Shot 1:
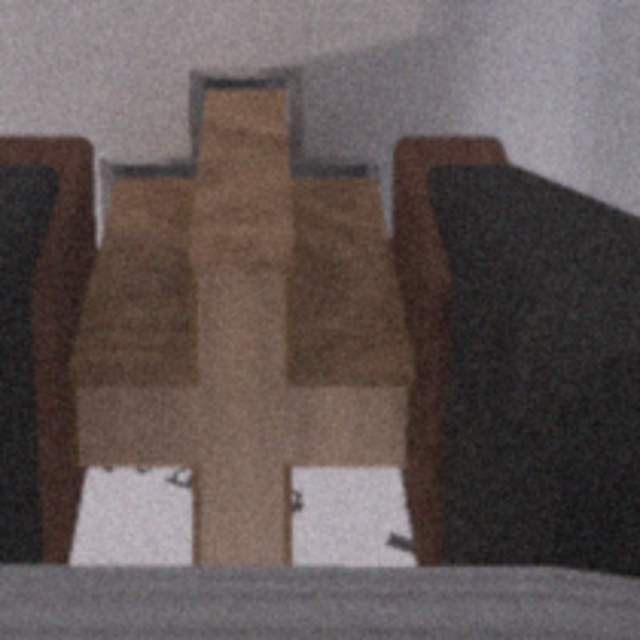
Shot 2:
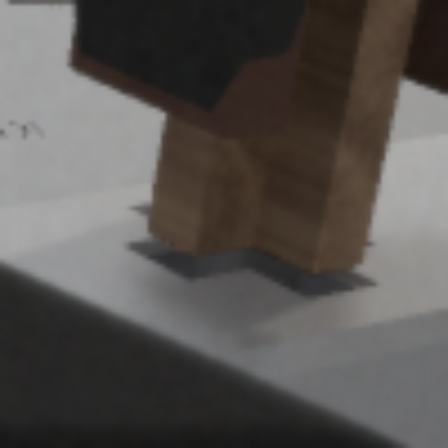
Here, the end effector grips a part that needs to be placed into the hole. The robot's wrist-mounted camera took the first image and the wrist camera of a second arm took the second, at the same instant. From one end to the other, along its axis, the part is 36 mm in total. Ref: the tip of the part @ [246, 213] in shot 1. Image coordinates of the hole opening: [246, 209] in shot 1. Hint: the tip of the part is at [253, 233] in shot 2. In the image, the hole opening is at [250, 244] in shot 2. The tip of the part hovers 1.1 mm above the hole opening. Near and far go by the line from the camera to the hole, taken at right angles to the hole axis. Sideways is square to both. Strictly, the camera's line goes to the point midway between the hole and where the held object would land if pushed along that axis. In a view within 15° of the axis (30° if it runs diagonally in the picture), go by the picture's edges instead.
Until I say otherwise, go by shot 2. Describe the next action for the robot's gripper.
It's lined up and straight, so guide it straight in.

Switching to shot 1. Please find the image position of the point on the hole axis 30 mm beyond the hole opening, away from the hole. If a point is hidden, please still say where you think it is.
[244, 376]

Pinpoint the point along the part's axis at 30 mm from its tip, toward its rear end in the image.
[242, 382]

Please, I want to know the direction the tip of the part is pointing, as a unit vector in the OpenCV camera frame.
[0.02, -0.35, 0.94]

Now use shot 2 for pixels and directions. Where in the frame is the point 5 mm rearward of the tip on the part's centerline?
[263, 180]

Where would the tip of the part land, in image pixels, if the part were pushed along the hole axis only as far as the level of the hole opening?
[250, 245]

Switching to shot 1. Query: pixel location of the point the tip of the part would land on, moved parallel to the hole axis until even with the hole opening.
[246, 208]
